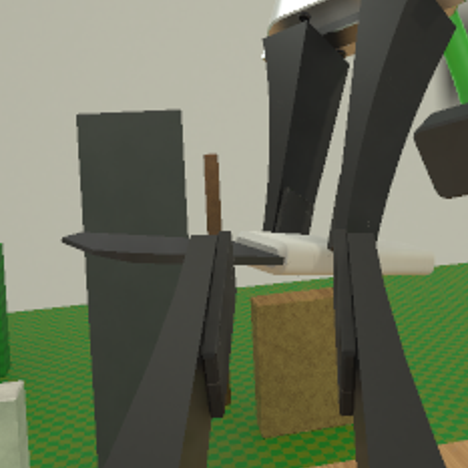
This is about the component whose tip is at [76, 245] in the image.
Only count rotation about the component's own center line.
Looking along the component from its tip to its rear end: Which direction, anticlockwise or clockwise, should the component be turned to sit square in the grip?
Anticlockwise
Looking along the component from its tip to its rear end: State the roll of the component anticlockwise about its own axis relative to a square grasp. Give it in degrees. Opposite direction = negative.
-20
